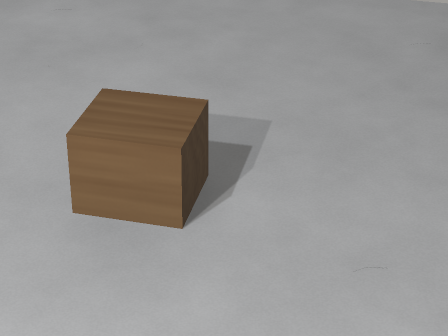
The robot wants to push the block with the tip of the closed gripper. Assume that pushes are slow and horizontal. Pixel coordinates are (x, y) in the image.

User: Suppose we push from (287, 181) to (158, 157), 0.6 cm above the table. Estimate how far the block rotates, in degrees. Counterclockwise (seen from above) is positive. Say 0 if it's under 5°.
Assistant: 46
